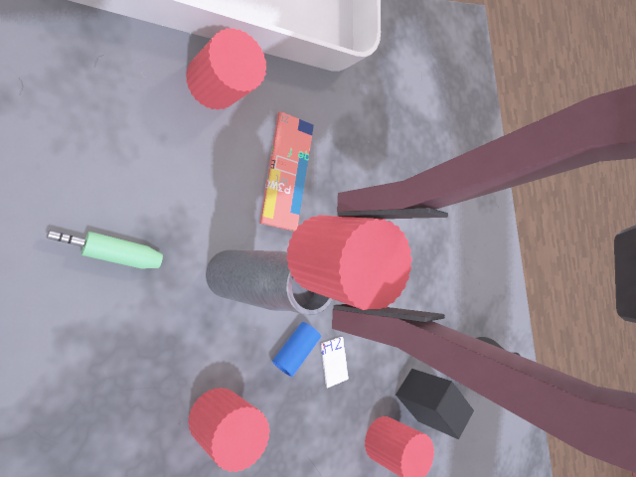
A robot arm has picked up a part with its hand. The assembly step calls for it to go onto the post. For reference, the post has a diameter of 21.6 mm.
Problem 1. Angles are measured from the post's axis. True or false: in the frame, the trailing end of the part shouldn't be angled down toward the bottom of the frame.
True
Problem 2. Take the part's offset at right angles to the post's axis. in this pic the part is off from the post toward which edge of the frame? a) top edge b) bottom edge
a
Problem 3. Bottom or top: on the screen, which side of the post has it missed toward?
top
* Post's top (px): (313, 285)
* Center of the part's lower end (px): (320, 253)
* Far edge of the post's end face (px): (335, 286)
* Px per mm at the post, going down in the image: 2.8
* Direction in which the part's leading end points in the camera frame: [-0.53, -0.08, 0.85]
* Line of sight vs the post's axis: 34°
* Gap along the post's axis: 3.4 mm
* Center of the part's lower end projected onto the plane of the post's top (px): (315, 253)
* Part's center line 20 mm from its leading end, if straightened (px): (356, 254)
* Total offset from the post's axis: 11.6 mm
